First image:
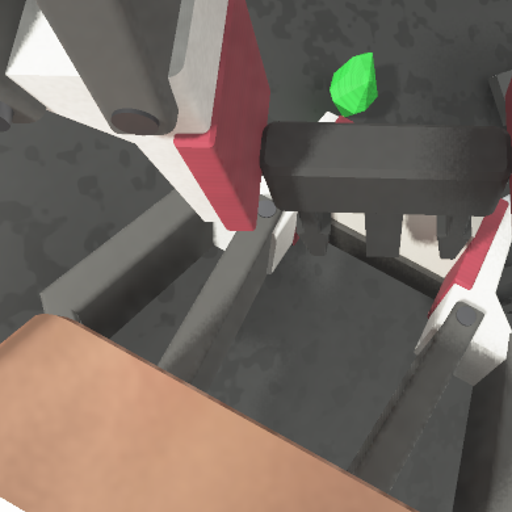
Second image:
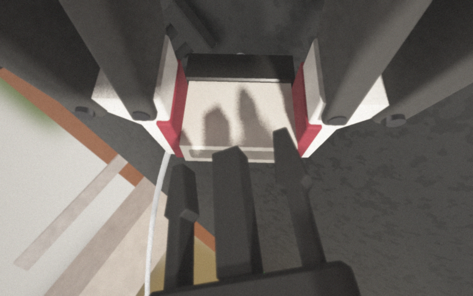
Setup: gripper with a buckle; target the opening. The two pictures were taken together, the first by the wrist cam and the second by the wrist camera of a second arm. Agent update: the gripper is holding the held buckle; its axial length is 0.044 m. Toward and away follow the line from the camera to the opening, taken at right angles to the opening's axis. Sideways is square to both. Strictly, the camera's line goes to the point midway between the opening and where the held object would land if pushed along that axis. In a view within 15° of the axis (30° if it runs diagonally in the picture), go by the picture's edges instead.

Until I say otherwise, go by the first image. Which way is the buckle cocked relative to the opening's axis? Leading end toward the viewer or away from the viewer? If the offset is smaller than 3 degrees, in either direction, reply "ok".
away
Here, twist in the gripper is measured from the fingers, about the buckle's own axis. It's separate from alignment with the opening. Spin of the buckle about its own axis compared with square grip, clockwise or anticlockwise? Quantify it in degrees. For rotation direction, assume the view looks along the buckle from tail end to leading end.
0.0 degrees
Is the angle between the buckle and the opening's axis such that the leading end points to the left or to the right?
right
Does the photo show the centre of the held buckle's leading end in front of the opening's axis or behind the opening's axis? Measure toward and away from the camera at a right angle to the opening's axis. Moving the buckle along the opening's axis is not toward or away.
in front
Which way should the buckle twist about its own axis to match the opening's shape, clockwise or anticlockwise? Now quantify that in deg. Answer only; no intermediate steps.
clockwise, 25.3 degrees
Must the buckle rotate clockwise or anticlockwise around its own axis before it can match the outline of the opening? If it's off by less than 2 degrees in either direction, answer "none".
clockwise
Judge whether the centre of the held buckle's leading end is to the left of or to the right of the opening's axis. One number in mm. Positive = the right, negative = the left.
0.0
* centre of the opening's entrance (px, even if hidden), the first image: (410, 180)
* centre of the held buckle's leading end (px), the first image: (383, 243)
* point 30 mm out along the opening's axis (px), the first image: (440, 111)
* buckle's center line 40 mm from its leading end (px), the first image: (385, 159)
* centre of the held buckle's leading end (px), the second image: (230, 154)
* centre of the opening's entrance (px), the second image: (238, 154)
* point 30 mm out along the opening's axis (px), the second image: (235, 244)
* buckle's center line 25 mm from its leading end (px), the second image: (239, 263)
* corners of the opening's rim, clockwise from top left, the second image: (188, 149), (288, 151), (285, 160), (191, 157)
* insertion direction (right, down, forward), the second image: [0.03, -0.88, 0.47]
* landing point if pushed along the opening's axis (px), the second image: (231, 115)
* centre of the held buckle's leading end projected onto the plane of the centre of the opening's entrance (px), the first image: (374, 263)
